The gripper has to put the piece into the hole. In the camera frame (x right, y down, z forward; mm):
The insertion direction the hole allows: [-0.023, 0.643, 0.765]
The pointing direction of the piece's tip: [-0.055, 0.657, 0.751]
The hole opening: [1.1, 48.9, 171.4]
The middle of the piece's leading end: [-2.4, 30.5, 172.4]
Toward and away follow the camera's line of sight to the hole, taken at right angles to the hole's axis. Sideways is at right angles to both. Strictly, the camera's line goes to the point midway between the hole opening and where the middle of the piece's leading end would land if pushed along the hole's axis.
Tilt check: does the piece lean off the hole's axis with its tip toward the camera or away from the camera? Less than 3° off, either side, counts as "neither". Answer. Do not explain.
neither
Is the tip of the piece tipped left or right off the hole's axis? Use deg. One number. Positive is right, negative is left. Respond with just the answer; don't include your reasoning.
-2
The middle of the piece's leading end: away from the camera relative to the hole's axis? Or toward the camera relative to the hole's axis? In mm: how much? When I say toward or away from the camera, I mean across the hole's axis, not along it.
away, 15 mm
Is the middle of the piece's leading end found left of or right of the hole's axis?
left
